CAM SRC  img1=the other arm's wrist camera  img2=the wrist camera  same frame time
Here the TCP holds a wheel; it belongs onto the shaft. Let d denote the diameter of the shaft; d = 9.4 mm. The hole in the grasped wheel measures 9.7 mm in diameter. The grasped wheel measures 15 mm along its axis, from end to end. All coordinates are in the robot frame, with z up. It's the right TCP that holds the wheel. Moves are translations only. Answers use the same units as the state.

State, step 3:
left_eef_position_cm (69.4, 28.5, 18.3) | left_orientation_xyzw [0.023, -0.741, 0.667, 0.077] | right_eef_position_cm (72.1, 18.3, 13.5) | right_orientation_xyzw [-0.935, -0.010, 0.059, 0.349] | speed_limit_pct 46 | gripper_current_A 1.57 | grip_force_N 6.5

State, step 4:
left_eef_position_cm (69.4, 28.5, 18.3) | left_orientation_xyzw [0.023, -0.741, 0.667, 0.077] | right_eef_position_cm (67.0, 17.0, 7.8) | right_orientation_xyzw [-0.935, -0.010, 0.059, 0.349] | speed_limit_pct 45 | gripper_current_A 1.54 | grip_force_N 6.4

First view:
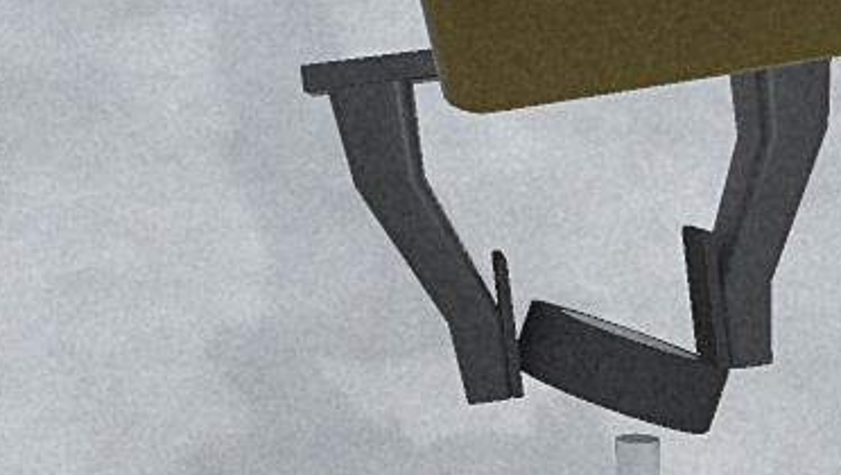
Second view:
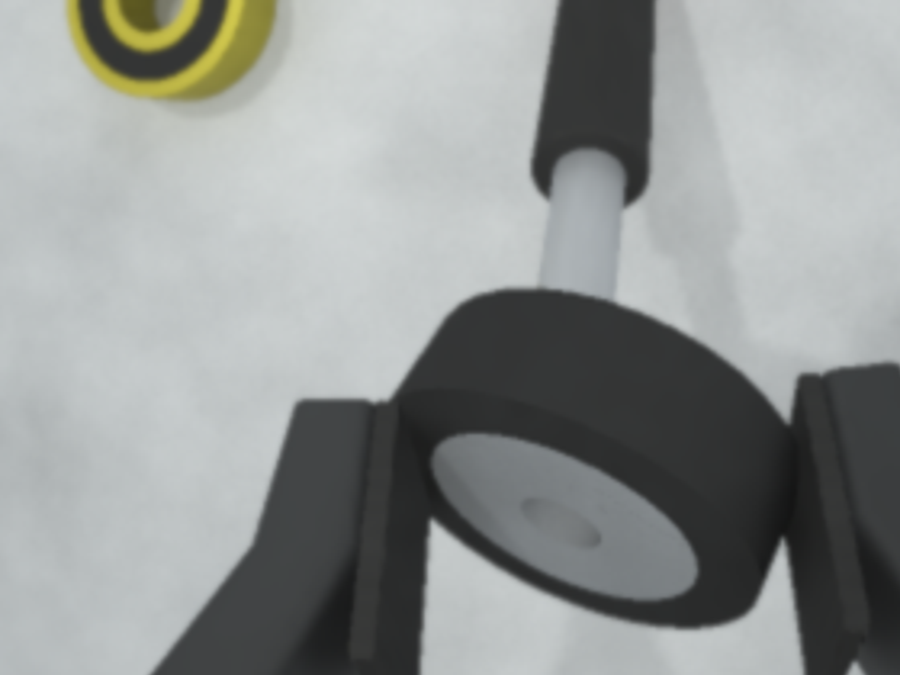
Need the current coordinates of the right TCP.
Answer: (67.0, 17.0, 7.8)
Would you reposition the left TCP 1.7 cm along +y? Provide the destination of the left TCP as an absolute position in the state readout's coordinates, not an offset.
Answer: (69.4, 30.2, 18.3)
